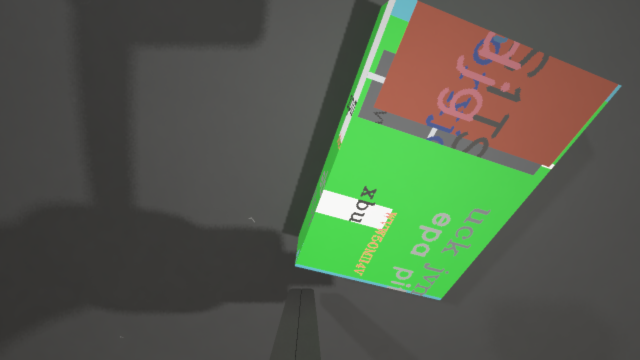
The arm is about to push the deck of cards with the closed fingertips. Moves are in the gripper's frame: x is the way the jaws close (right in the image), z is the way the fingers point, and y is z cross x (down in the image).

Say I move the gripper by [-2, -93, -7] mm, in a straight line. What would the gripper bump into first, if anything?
The deck of cards

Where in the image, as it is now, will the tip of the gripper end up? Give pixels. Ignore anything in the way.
[270, 67]

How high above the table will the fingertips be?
21 mm
